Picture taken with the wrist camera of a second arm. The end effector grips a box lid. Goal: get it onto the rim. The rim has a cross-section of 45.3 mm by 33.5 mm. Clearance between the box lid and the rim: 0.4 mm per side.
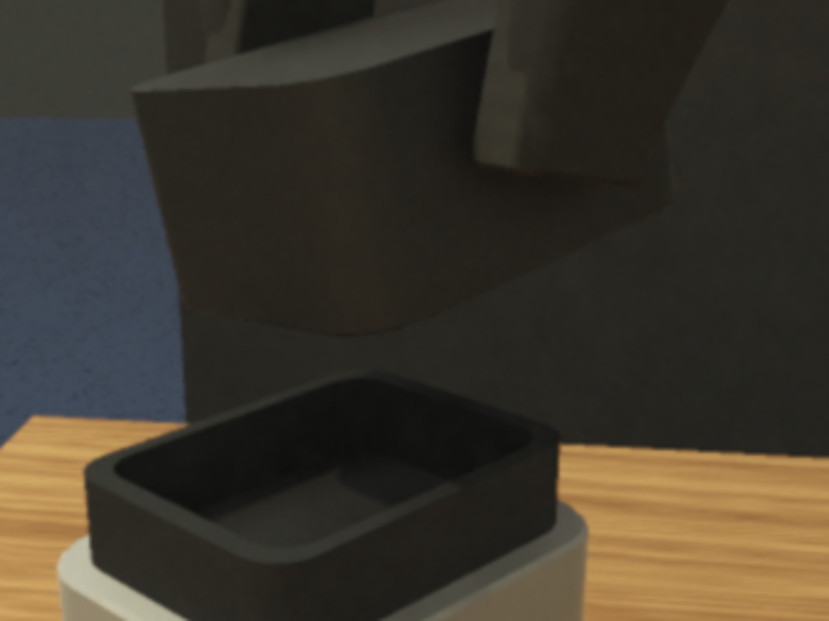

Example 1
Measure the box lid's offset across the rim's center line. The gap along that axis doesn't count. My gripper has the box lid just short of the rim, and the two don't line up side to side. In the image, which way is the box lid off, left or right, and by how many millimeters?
Right, 11 mm

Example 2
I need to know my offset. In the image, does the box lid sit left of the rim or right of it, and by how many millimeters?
Right of it, 11 mm

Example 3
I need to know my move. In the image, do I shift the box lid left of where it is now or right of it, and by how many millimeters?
Left of it, 11 mm

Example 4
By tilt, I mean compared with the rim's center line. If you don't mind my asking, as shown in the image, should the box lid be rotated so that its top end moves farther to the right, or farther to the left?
Its top end should move 11° farther to the right.

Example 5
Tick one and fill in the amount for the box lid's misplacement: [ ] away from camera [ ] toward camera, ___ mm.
Away from camera, 12 mm
